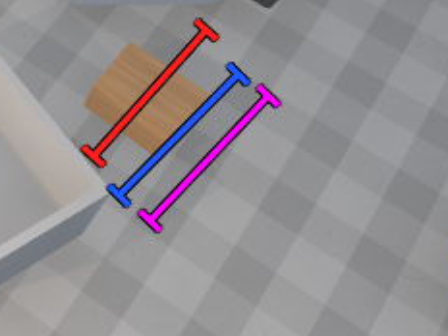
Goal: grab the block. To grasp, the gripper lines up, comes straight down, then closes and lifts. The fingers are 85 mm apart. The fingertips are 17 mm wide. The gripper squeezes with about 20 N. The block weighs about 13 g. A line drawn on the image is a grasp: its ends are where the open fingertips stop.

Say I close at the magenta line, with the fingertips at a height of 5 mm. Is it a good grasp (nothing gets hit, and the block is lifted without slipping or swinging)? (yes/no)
no
